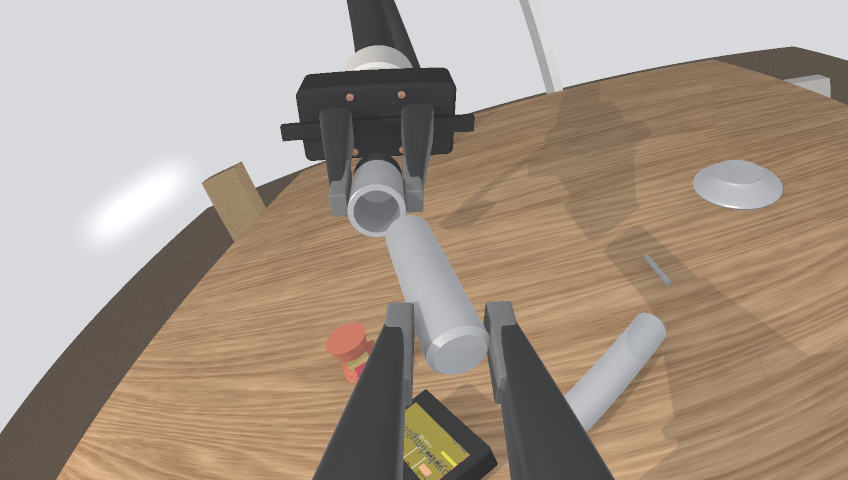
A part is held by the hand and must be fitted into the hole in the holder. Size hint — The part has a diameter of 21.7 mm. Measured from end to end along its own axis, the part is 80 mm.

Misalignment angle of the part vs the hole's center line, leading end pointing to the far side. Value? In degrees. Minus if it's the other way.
0

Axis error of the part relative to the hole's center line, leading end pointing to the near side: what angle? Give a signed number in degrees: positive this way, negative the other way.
0

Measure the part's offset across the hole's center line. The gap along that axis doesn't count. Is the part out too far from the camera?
Yes

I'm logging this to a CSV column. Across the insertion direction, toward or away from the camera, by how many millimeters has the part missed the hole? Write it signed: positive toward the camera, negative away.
-6.6

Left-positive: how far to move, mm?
14.2 mm

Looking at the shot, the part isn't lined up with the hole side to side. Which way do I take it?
Left

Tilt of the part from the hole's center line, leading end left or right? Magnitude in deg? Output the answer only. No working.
Left, 9 deg

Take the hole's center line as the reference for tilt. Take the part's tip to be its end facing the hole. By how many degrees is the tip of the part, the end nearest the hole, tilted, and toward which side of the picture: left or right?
9° to the left
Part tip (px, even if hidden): (407,233)
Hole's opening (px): (376,212)
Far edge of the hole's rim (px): (378,232)
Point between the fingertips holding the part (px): (449,316)
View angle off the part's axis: 31 deg
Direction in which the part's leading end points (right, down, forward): [-0.24, -0.49, 0.84]
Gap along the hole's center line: 11.7 mm
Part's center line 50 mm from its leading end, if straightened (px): (415,300)
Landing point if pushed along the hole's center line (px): (406,222)
